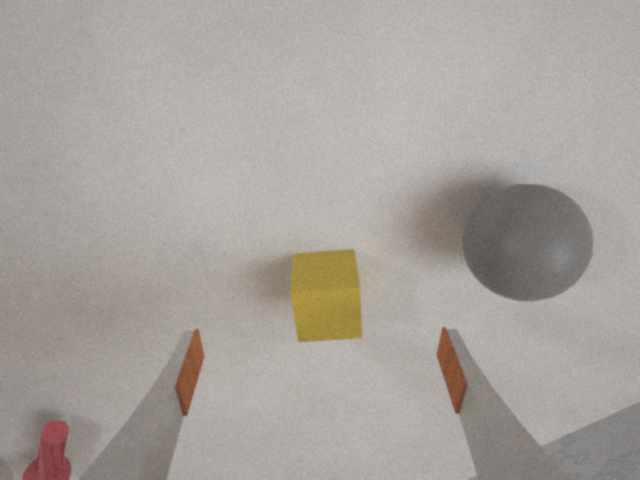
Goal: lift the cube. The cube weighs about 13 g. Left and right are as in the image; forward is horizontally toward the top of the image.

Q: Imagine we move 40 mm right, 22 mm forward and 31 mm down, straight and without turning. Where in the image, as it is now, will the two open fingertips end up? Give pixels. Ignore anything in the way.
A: [325, 234] and [538, 232]

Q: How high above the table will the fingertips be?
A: 10 mm

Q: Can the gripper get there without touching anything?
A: No.
